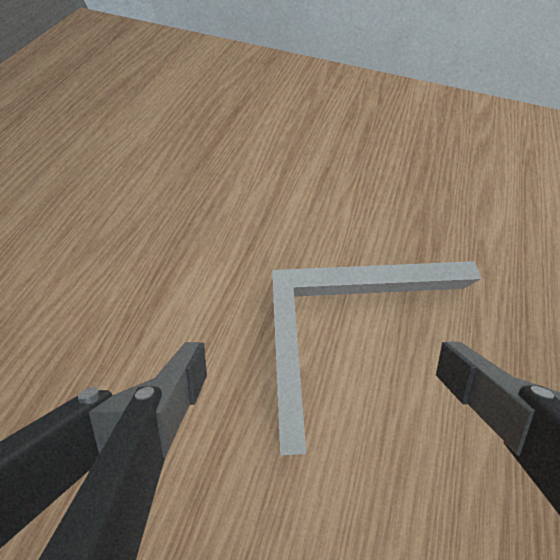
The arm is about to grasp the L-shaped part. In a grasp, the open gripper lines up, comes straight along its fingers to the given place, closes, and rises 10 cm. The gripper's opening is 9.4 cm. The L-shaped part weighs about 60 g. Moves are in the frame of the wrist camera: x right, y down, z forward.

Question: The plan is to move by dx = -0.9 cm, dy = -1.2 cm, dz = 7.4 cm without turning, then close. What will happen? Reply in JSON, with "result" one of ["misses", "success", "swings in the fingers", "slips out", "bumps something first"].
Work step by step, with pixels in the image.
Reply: Open fingertips: (223, 308) and (359, 308)
Their height above the table: 1.5 cm
Way in: clear.
The fingers overlap it by 1.1 cm from their tips.
Width at the pads: 1.4 cm
Once gripped, the pads press on it head-on.
Weight: about 60 g
Center of mass: (340, 310)
The pads can hold that.
Answer: {"result": "success"}
